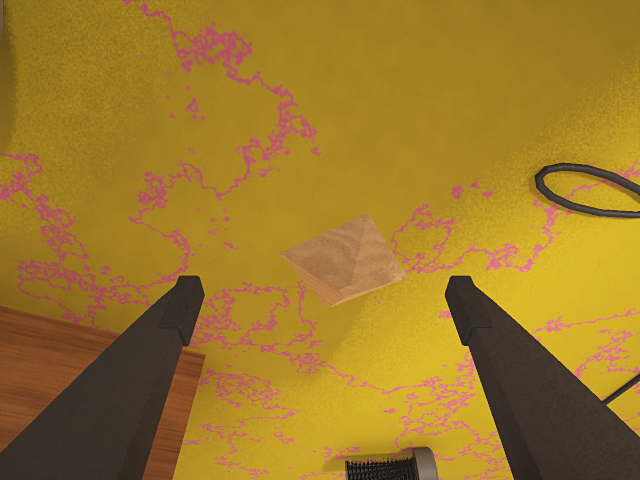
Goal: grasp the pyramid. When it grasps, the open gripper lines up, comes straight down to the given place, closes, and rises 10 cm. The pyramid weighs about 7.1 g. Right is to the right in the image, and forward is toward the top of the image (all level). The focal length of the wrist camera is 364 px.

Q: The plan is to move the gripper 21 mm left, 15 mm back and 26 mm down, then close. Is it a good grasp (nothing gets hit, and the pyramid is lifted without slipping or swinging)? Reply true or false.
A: false
